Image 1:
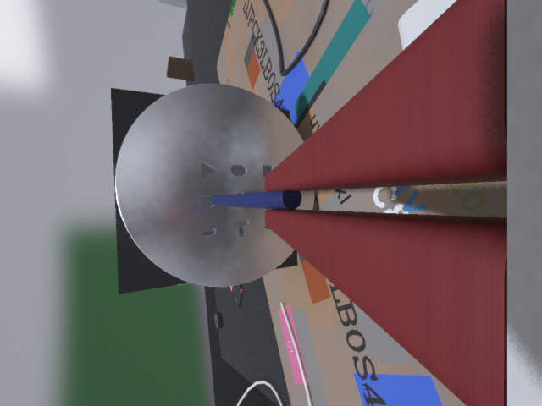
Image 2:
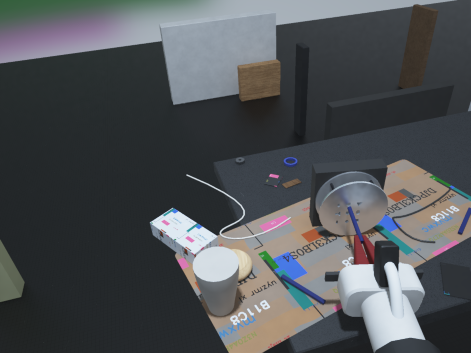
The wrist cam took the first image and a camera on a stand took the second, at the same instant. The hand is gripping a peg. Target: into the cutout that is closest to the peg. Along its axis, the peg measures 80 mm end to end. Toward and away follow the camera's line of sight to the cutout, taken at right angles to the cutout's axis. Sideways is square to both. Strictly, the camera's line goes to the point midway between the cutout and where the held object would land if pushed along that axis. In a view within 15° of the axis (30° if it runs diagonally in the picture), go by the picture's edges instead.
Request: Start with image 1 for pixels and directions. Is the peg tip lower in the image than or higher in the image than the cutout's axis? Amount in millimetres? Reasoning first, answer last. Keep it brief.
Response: Tip at [217, 199], cutout at [208, 200]
Gap along the axis ≈ 3.1 mm
Pushed straight in, it lands at [216, 199]
Its miss has a component of 1.0 px up in the image
Scale that way ≈ 1.77 px/mm
Offset = 1.0 / 1.77 = 0.6 mm
=> higher, 0.6 mm
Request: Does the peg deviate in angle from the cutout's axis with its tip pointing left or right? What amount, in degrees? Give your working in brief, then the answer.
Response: Tip at [217, 199]
50 mm back along its center line: [253, 198]
If it were straight, that would be at [250, 193]
The difference has a component of 2.7 px right
At about 2.34 px/mm, that's 2.7 / 2.34 = 1.2 mm
Its tail end leans asin(1.2 / 50) = 1° that way, so its tip points left
=> left, 1°
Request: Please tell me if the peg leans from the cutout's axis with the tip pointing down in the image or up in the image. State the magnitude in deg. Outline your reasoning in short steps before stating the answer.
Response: Tip at [217, 199]
50 mm back along its center line: [253, 198]
If it were straight, that would be at [250, 193]
The difference has a component of 5.2 px down in the image
At about 2.51 px/mm, that's 5.2 / 2.51 = 2.1 mm
Its tail end leans asin(2.1 / 50) = 2° that way, so its tip points up in the image
=> up, 2°
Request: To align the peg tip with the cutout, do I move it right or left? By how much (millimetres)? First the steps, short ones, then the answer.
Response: Tip at [217, 199], cutout at [208, 200]
Gap along the axis ≈ 3.1 mm
Pushed straight in, it lands at [216, 199]
Its miss has a component of 8.1 px right
Scale that way ≈ 1.77 px/mm
Offset = 8.1 / 1.77 = 4.6 mm
=> left, 4.6 mm
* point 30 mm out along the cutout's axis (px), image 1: [223, 197]
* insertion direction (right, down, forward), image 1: [-0.45, 0.04, 0.89]
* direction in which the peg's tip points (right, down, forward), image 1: [-0.47, 0.00, 0.88]
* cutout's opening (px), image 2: [349, 204]
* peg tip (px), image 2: [349, 207]
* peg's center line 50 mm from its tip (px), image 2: [357, 228]
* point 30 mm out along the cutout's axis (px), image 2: [354, 216]
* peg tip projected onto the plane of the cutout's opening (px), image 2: [349, 206]
